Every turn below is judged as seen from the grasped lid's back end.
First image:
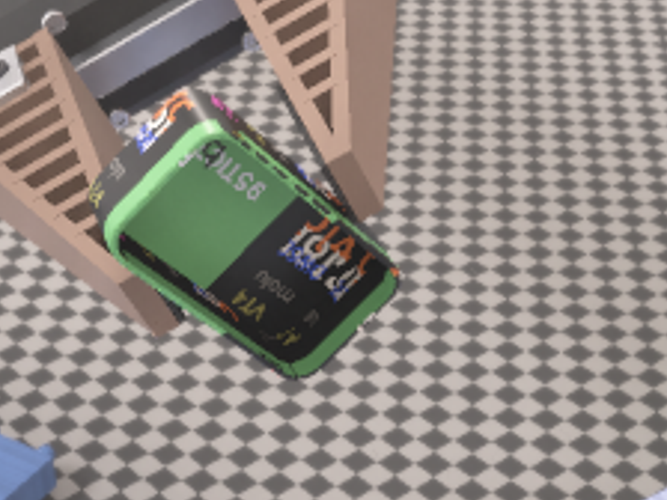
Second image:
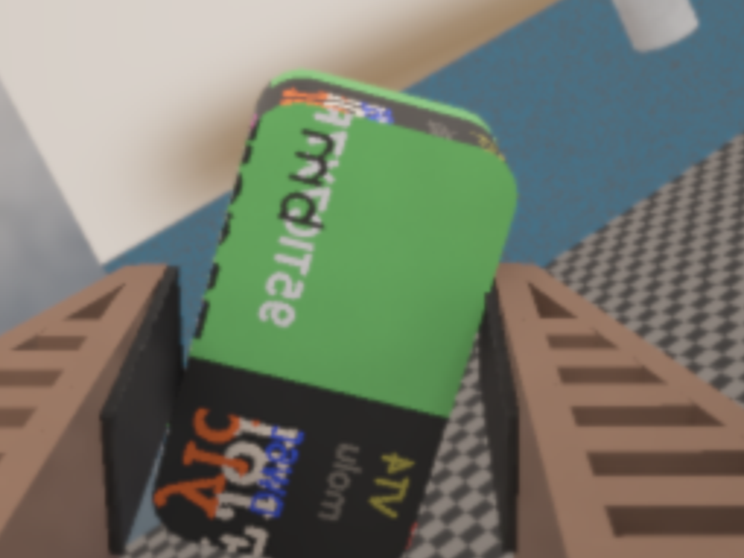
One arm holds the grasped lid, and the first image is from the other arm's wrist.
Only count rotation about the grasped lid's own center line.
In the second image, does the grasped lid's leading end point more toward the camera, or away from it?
away
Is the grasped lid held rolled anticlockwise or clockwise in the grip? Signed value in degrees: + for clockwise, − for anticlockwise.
16
